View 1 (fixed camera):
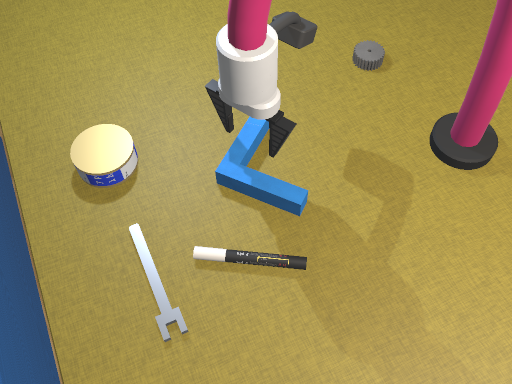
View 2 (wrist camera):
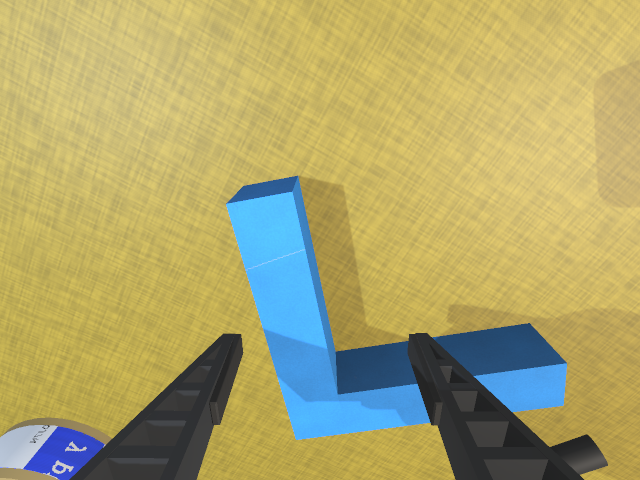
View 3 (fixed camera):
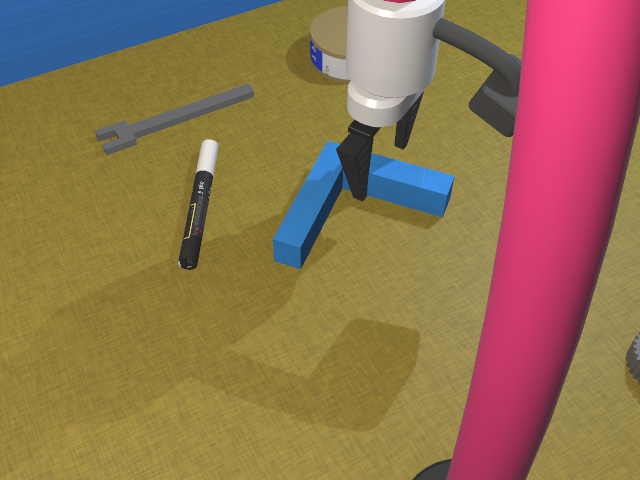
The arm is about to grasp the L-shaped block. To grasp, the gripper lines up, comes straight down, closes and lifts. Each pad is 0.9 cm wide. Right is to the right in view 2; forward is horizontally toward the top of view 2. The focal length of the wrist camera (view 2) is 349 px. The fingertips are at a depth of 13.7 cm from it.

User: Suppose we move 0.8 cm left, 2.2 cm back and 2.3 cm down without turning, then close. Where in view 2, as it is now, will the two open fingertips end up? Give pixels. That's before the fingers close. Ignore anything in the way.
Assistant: [240, 348] and [376, 348]

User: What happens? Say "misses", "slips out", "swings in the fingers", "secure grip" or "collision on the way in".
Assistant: secure grip

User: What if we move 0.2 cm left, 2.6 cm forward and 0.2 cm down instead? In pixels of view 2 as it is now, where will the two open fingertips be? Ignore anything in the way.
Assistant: [232, 282] and [408, 281]

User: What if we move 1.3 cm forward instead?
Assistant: [239, 315] and [411, 314]
